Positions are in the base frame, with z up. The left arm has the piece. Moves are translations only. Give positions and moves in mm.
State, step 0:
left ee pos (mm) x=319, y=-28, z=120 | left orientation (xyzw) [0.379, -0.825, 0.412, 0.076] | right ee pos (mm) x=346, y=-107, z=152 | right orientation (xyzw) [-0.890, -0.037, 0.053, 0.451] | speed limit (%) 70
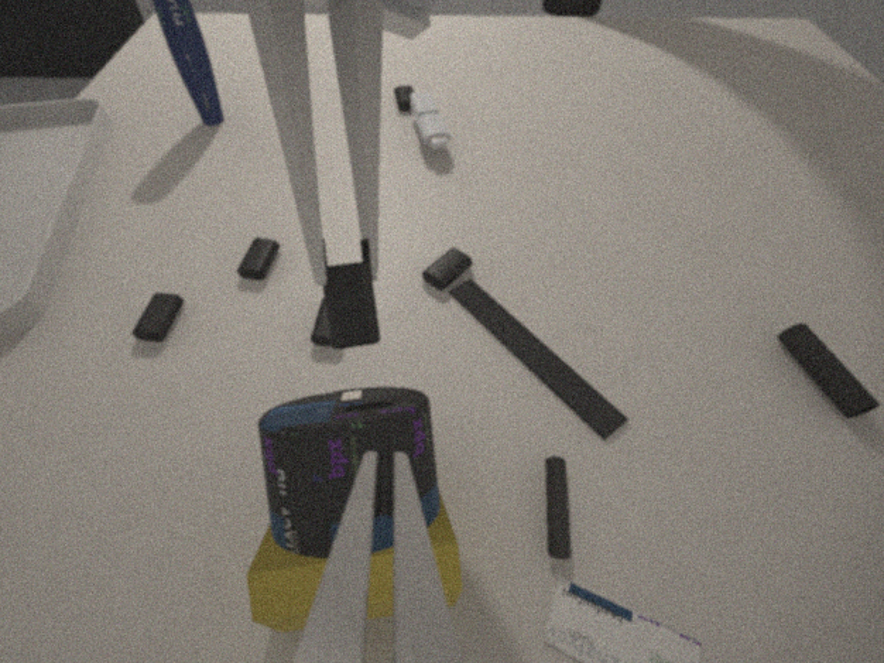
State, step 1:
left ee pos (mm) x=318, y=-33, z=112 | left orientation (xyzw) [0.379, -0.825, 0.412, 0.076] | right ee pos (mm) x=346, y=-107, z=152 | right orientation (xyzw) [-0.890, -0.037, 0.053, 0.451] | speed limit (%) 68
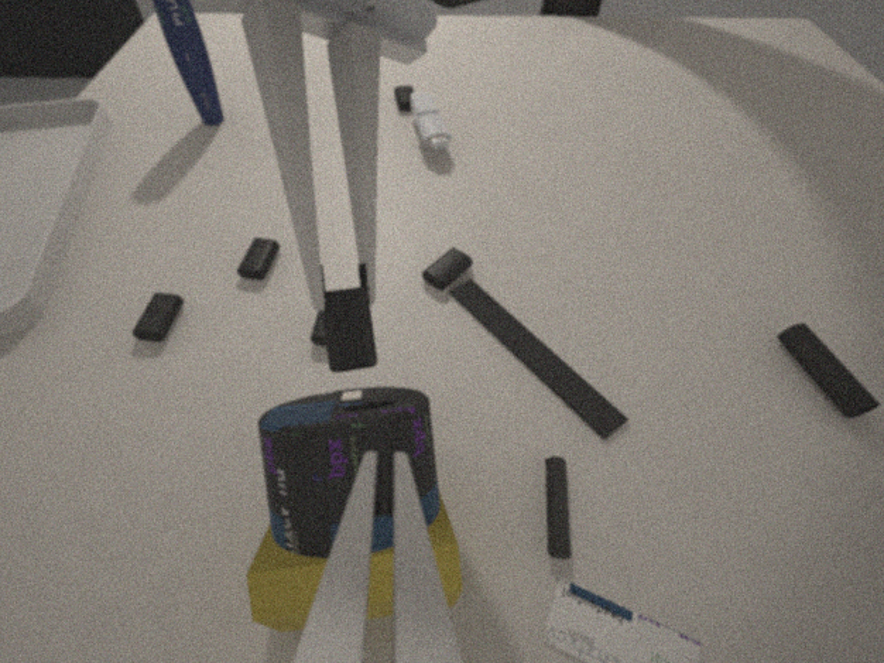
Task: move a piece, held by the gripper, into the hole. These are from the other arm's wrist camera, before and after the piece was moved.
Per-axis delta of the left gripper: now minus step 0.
x=-1, y=-5, z=-8
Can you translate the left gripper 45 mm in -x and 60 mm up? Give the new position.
x=273, y=-33, z=172
